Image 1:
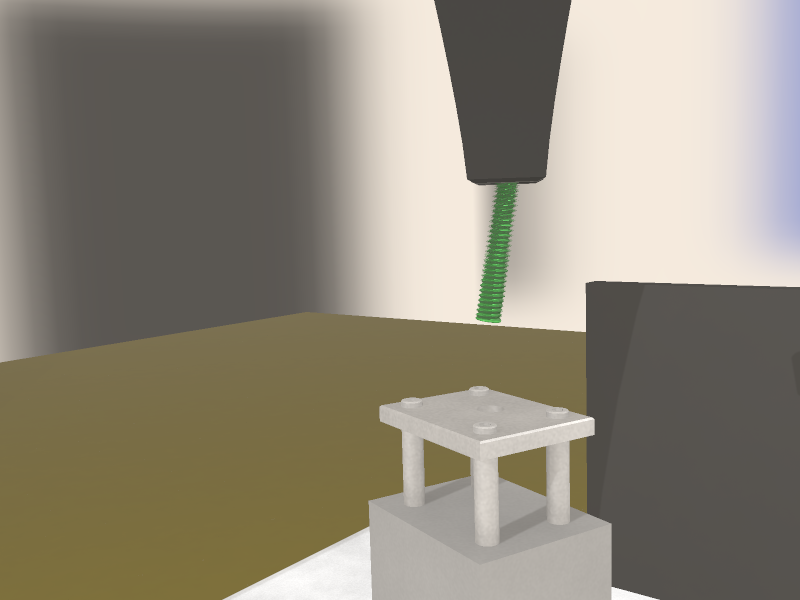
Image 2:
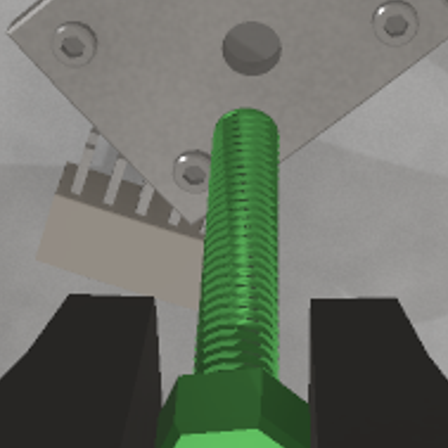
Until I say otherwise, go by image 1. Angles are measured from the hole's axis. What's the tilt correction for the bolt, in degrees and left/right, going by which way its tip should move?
9° right

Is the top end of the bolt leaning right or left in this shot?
Right.

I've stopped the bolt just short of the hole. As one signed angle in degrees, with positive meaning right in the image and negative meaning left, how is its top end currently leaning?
9°
